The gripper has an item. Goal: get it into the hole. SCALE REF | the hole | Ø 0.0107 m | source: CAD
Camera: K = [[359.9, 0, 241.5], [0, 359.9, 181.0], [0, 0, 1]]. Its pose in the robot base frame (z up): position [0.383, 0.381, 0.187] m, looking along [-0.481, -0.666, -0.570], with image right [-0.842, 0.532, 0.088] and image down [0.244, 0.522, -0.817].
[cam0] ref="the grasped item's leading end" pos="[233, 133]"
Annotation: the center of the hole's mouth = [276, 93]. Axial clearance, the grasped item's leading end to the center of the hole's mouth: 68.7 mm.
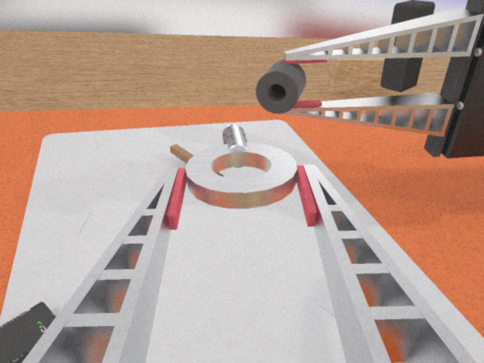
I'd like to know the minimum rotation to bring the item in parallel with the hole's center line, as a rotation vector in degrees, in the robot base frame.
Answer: [-5, 5, -24]
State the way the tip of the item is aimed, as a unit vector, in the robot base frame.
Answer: [-0.46, -0.88, -0.11]
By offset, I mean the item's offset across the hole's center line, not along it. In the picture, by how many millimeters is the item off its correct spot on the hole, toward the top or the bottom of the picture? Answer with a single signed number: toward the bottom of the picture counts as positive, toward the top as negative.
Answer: -5.6 mm
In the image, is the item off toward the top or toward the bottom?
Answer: Top
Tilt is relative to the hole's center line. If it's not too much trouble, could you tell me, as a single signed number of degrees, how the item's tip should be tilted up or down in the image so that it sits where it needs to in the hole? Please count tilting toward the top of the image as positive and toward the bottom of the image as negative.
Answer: +5°
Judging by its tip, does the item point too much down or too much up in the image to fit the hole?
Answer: down
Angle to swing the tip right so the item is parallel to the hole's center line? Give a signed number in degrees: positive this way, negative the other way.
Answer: 24
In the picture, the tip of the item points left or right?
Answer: left
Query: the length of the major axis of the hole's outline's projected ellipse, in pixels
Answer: 18 px
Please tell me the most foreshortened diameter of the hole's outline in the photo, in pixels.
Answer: 17 px
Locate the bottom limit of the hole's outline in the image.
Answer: [276, 102]
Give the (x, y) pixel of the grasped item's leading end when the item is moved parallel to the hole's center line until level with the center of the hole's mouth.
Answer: [273, 83]
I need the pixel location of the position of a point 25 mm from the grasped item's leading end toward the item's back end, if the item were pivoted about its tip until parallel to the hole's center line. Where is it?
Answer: [211, 161]
